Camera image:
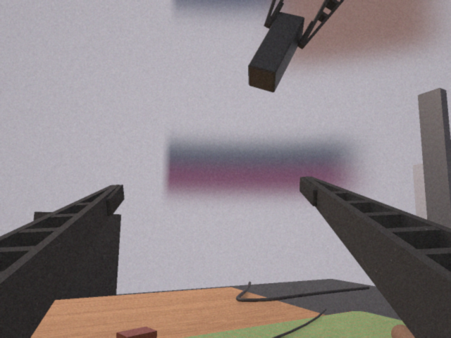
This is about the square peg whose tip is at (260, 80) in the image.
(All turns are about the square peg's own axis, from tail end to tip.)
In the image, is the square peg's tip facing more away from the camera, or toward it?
Toward
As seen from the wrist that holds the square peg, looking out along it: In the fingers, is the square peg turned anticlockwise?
No
